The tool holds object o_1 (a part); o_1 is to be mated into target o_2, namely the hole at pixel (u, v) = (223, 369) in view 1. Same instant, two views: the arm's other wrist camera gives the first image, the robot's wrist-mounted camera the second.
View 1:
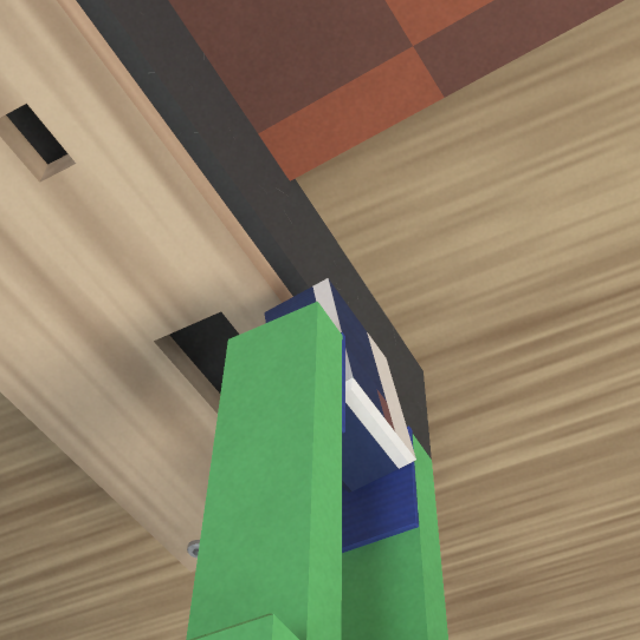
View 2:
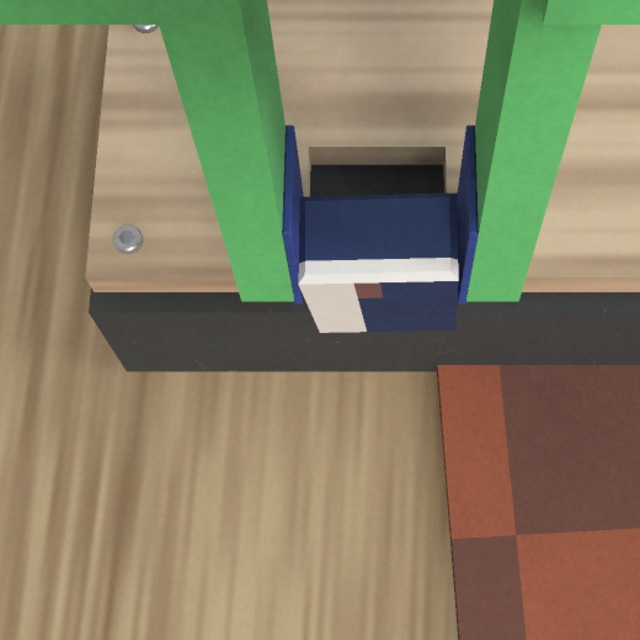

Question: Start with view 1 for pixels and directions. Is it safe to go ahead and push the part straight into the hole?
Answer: No. Tilt the part's rear end 9° left and 2° to the far side, pivoting on its leading end. Move the part 0.0145 m left and 0.0118 m to the far side. Then push it straight in.
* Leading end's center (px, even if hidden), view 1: [326, 332]
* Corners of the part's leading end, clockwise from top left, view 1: [271, 309], [324, 281], [377, 353], [327, 379]
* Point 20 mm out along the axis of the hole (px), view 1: [209, 469]
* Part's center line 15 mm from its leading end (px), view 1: [342, 403]
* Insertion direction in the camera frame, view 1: [-0.01, -0.63, 0.78]
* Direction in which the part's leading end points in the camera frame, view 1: [-0.17, -0.60, 0.78]
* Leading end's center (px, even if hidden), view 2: [387, 295]
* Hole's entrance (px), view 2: [377, 183]
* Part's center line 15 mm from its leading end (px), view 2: [381, 257]
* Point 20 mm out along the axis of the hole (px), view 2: [376, 94]
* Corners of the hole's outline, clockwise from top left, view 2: [308, 146], [445, 146], [447, 221], [306, 221]
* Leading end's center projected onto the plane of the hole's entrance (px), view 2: [387, 306]
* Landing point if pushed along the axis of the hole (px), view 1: [326, 317]

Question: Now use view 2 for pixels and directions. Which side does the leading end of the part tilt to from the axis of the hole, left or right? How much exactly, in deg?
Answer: 3° right

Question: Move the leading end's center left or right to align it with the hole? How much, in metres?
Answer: 0.0015 m left

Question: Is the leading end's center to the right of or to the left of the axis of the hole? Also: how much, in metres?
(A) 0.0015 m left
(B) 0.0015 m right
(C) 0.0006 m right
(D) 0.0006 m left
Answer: B

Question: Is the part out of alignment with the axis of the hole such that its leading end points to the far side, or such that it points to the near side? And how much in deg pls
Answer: 9° to the far side

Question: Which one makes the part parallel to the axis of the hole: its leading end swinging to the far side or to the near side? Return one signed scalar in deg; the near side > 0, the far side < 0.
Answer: 9
